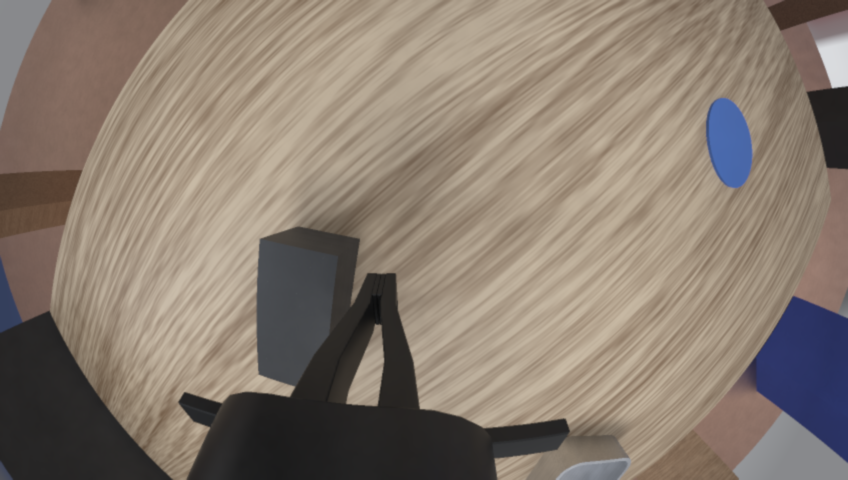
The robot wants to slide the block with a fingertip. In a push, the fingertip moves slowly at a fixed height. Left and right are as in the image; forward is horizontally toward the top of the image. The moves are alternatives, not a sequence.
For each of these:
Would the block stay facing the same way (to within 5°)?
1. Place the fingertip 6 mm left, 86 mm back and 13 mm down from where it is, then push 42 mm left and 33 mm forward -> No.
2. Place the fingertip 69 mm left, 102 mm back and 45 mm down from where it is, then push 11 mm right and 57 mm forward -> Yes.
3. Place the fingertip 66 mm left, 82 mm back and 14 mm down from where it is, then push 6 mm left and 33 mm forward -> No.
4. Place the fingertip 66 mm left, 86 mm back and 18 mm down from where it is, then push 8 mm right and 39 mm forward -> Yes.
